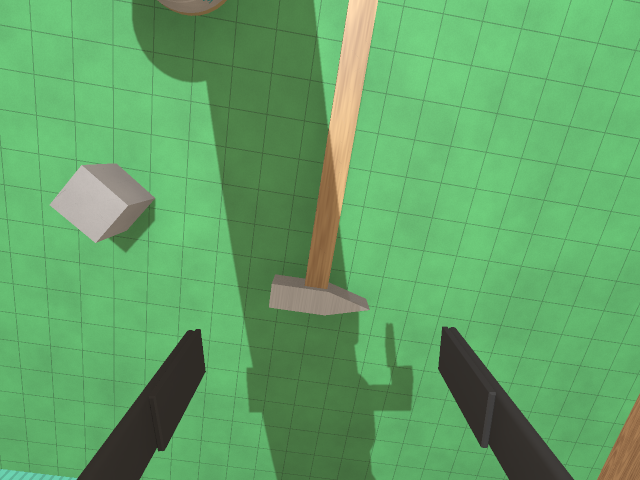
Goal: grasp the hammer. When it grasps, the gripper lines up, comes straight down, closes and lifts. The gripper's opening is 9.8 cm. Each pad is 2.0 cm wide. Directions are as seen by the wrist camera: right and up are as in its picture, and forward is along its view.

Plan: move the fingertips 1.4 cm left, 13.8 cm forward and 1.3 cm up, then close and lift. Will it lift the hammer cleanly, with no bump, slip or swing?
Yes

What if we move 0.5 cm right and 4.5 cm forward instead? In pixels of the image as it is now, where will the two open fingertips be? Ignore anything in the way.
(241, 322) and (418, 320)

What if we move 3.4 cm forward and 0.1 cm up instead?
(227, 325) and (415, 323)

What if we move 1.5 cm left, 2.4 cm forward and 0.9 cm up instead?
(190, 315) and (390, 313)

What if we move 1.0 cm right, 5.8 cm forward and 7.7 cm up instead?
(255, 188) and (420, 186)

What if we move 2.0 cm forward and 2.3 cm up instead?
(218, 288) and (424, 286)

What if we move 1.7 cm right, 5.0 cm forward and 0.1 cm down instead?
(265, 322) and (437, 320)

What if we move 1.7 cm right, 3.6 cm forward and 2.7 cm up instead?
(261, 276) and (446, 274)

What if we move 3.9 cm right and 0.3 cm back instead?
(295, 352) and (536, 349)
